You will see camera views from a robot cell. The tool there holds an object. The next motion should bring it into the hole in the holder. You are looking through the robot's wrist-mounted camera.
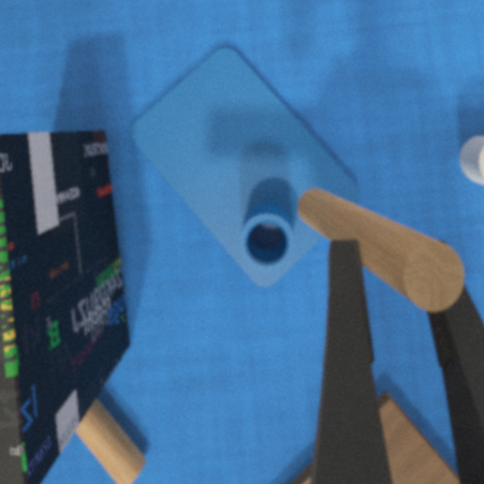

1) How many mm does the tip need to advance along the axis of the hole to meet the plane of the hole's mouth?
Can't tell exactly from nearly end-on: probably 14 to 33 mm. A side view would settle it.
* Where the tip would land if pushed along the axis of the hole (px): (309, 195)
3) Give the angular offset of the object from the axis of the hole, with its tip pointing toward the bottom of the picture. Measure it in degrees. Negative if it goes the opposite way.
0.3
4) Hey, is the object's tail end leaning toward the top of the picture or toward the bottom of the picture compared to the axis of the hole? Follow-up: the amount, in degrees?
Up, 0.3°
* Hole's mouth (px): (266, 242)
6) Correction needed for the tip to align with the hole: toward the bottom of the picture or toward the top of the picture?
Down
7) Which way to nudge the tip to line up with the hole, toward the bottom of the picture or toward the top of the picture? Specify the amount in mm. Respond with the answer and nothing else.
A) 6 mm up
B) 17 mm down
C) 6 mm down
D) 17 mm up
B
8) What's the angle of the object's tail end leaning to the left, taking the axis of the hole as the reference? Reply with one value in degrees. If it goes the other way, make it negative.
-11.5
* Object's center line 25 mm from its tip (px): (341, 222)
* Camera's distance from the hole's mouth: 18.6 cm
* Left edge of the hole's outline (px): (247, 242)
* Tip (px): (314, 206)
